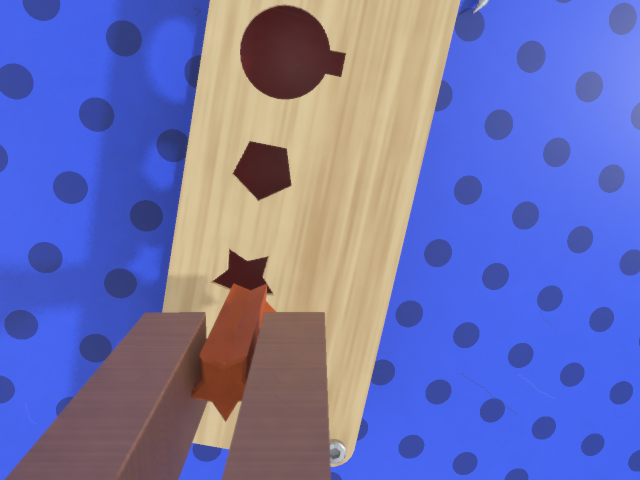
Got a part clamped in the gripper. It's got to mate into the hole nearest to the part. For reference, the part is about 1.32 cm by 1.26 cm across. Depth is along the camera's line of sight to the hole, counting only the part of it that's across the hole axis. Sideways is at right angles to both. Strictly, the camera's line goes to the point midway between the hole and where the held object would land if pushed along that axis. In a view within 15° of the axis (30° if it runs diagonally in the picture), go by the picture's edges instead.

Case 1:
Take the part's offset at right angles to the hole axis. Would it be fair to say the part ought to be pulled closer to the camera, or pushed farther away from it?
pulled

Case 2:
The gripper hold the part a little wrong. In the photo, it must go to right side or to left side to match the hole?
Left side

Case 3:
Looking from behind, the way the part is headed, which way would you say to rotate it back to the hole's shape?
Clockwise.
